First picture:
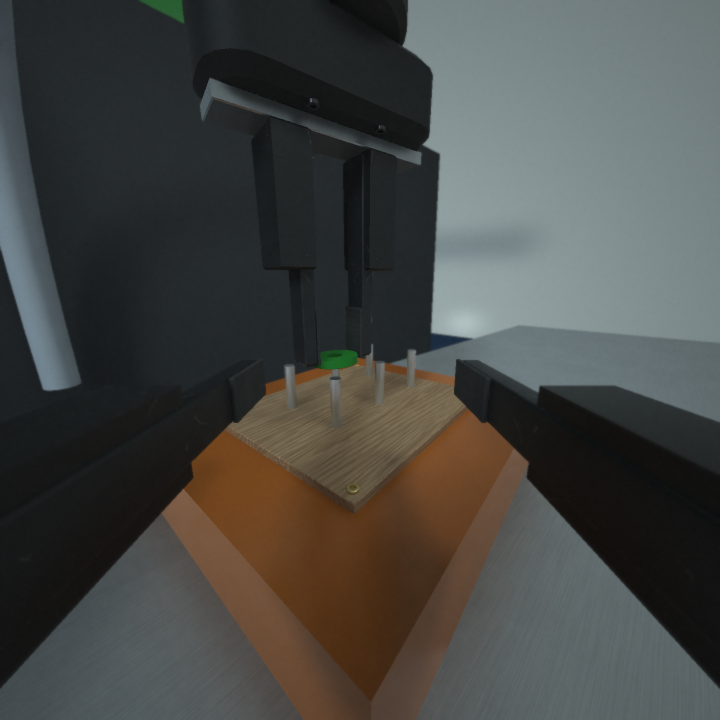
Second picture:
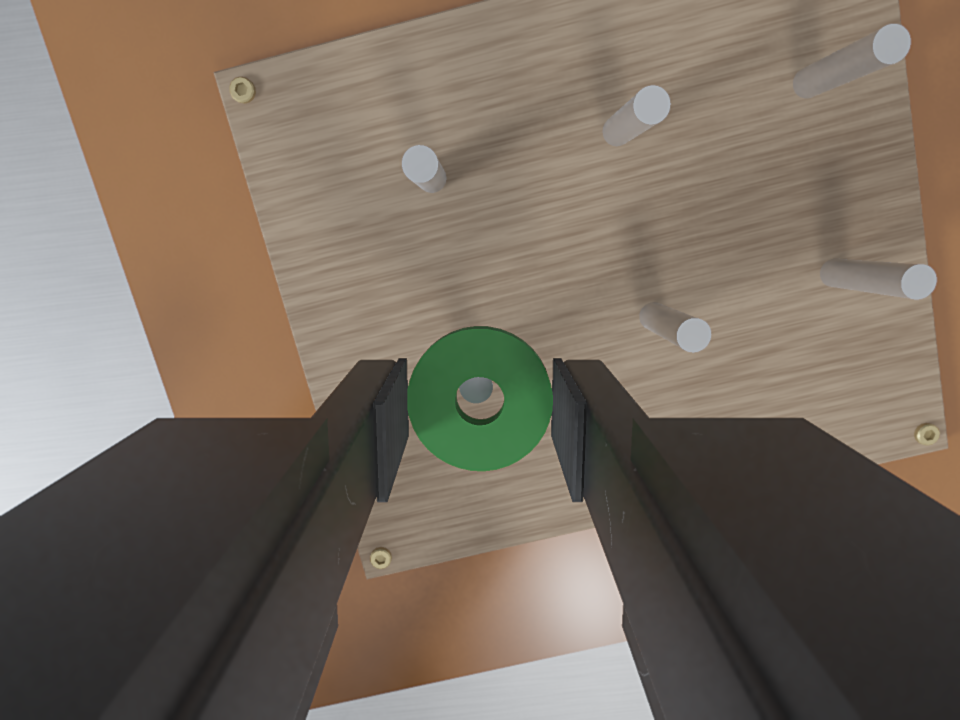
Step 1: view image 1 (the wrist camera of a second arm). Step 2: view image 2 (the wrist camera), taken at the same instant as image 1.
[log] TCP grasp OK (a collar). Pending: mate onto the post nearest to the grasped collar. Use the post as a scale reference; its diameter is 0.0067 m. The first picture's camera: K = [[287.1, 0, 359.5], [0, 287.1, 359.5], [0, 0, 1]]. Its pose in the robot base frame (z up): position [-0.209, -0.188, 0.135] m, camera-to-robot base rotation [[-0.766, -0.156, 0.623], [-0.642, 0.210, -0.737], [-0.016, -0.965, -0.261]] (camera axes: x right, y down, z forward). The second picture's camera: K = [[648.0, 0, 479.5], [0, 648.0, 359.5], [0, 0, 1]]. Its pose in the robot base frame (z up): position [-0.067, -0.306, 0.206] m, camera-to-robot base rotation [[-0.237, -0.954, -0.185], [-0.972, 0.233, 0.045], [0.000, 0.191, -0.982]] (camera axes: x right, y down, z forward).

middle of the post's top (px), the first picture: [335, 378]
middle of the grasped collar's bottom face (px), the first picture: [335, 362]
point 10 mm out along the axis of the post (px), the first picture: [334, 361]
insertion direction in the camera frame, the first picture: [0.02, 0.97, 0.26]
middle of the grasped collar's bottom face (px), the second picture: [480, 395]
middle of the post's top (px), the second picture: [476, 387]
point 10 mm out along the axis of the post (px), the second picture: [475, 399]
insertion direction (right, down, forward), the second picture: [0.00, -0.19, 0.98]
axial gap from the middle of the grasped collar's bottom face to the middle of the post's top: 9 mm
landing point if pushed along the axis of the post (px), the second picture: [480, 384]
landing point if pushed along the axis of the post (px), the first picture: [335, 377]

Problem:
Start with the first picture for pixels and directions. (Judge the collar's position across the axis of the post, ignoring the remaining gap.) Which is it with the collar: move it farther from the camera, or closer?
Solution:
Move it closer to the camera, 1 mm.

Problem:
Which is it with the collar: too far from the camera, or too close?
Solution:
Too far from the camera, 1 mm.

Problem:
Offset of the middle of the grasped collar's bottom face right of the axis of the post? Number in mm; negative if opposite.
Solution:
0

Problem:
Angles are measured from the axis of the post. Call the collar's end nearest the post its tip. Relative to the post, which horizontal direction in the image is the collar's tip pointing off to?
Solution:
Right
